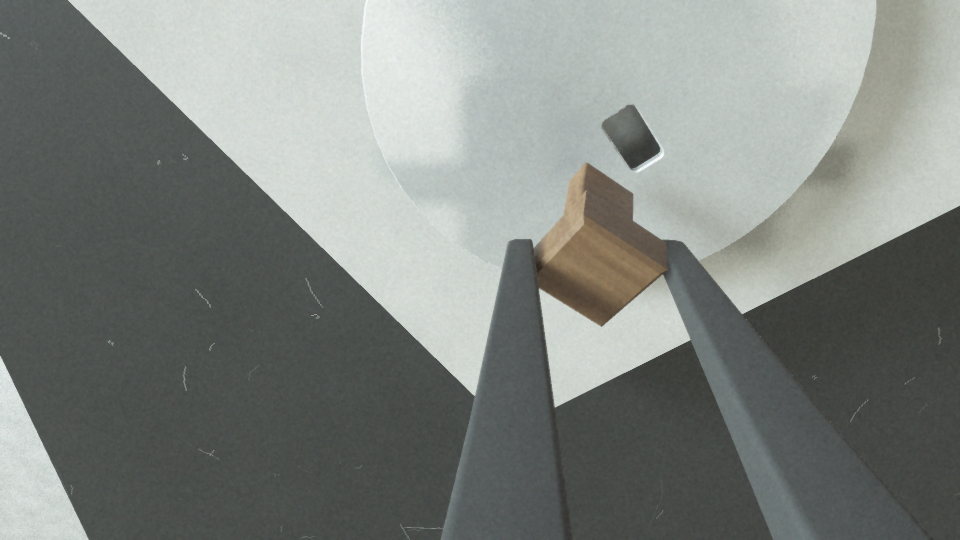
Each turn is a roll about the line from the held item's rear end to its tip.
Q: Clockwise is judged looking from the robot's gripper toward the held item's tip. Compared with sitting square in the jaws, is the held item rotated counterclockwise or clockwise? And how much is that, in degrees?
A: Clockwise, 31 degrees
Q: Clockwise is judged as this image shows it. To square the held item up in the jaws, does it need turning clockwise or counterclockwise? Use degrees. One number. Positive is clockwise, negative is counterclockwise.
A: -31
